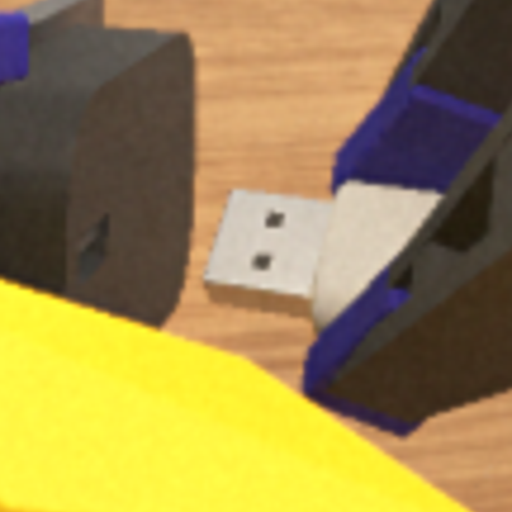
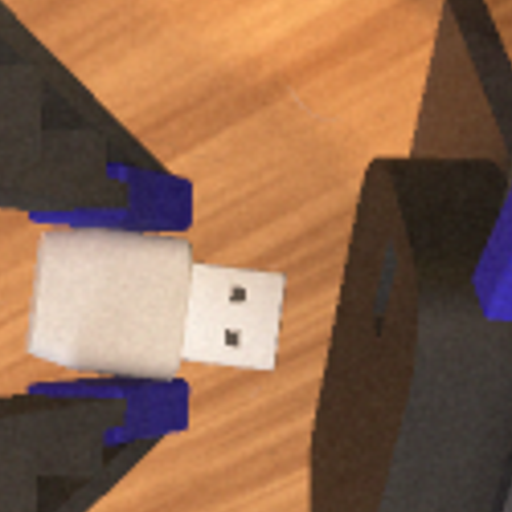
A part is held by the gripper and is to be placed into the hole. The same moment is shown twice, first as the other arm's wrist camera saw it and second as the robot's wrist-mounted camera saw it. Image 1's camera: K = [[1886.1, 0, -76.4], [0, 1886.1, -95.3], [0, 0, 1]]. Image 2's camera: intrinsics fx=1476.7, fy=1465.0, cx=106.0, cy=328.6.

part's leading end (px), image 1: [219, 245]
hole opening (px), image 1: [93, 249]
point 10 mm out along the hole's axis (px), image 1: [187, 258]
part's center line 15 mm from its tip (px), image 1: [359, 266]
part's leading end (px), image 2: [276, 322]
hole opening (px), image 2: [384, 289]
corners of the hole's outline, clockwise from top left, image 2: [389, 235], [396, 263], [378, 341], [372, 313]
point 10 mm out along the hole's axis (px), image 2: [301, 288]
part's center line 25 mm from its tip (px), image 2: [74, 297]
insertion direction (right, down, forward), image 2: [1.00, 0.01, 0.05]
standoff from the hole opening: 12.5 mm
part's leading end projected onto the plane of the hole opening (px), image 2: [377, 323]
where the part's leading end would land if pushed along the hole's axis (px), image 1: [105, 233]
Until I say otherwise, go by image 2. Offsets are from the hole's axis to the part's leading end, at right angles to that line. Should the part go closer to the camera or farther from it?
Closer
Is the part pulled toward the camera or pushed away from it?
pushed
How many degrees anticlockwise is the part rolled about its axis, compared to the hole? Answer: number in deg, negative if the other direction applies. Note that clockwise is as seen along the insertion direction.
42
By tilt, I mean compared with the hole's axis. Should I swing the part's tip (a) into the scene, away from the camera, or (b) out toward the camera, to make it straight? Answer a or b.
b
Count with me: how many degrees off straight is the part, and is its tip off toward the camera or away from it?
5 degrees, away from the camera.
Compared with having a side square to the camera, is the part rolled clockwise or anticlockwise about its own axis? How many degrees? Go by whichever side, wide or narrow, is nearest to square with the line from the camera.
anticlockwise, 1°
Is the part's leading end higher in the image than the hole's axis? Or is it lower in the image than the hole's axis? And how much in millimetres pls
lower, 4.2 mm
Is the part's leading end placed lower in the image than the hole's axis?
yes
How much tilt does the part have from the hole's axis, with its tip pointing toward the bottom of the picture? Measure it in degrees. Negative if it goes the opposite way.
6
